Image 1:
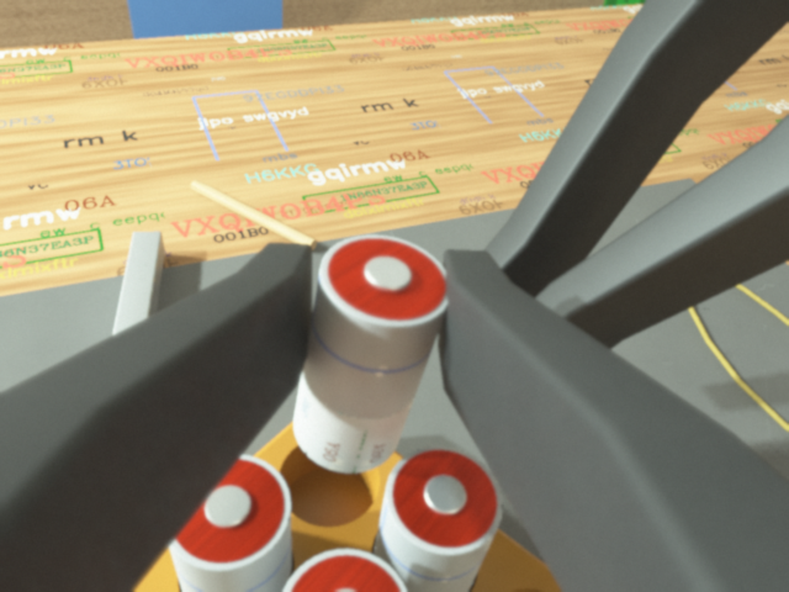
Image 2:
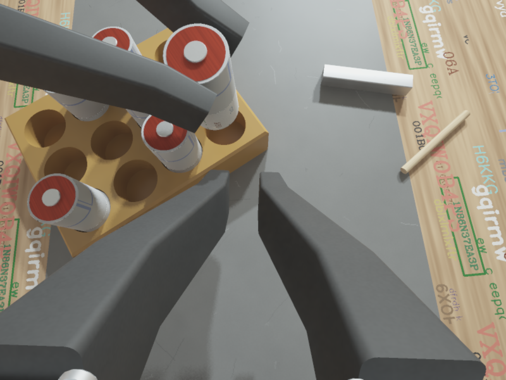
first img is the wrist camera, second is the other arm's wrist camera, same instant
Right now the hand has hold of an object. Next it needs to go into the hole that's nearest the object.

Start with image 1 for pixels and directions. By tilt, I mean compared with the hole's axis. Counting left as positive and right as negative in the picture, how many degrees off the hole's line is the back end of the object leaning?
-6°
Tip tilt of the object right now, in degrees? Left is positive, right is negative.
+6°
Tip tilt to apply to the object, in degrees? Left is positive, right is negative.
-6°
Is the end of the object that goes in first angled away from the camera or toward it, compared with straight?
toward
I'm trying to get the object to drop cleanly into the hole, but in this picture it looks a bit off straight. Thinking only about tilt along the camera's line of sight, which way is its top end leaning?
Away from the camera
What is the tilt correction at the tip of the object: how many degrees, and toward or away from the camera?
2° away from the camera
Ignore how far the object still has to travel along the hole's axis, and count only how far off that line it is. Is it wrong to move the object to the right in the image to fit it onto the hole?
Yes
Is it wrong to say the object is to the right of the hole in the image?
No
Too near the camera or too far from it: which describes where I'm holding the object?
Too near the camera.
